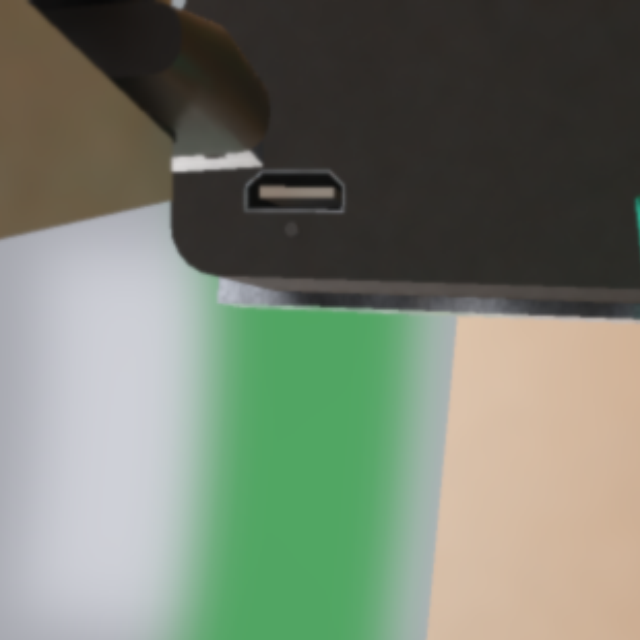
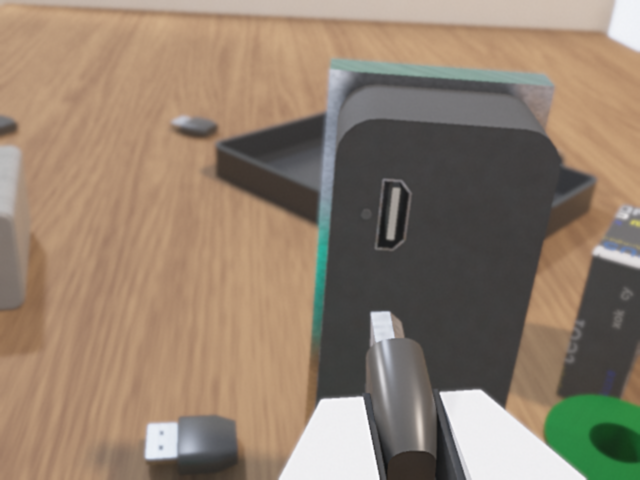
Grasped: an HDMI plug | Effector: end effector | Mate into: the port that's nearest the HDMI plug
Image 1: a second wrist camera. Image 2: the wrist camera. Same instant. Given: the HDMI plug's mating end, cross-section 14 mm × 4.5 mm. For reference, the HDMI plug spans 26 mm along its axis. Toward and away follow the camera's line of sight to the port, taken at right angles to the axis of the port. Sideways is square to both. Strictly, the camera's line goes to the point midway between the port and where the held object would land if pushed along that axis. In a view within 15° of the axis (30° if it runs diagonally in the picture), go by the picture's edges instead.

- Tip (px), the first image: (199, 149)
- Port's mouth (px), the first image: (294, 191)
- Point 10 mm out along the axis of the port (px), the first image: (267, 177)
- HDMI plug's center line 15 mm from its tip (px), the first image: (144, 96)
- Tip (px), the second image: (385, 345)
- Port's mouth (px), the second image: (393, 215)
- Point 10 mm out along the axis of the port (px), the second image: (396, 239)
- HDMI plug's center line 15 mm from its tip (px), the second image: (398, 420)
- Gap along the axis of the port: 38.3 mm
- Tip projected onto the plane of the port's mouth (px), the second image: (377, 233)
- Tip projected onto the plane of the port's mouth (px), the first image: (320, 211)
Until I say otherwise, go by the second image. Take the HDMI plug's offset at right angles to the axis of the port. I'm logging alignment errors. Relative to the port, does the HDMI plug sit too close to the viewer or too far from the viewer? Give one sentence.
It sits too far from the viewer.
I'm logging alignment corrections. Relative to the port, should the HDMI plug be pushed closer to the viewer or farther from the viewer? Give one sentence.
It should be pushed closer to the viewer.
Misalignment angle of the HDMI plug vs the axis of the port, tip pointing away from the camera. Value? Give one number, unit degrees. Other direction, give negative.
-8
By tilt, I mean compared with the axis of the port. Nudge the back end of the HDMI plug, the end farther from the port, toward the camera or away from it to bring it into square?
Toward the camera
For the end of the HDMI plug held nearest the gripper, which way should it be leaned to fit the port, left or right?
left
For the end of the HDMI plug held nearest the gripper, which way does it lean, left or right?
right
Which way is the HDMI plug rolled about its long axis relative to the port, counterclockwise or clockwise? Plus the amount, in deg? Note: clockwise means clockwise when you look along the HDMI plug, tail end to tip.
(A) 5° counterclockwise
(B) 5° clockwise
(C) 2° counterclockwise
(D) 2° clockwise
A
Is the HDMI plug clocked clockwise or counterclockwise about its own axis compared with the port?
Counterclockwise
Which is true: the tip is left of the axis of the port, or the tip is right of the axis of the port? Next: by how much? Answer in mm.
3.4 mm left
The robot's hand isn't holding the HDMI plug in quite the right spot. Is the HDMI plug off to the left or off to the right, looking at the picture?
It's off to the left.
